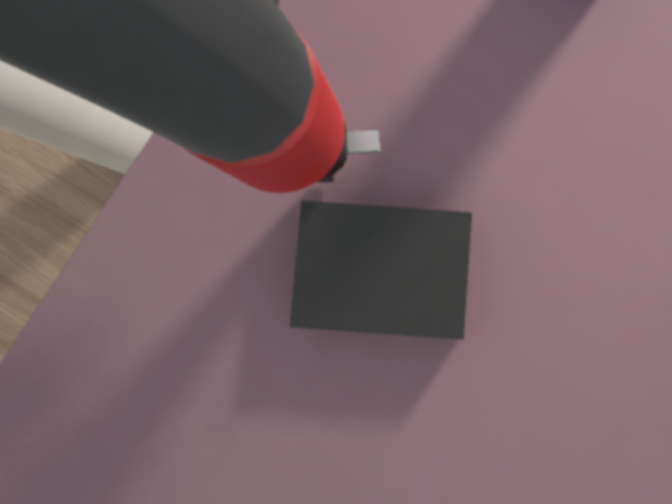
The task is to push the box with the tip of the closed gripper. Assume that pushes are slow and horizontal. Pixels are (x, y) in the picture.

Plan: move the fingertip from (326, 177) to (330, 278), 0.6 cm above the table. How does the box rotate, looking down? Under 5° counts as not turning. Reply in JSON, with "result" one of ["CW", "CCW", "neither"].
{"result": "CCW"}
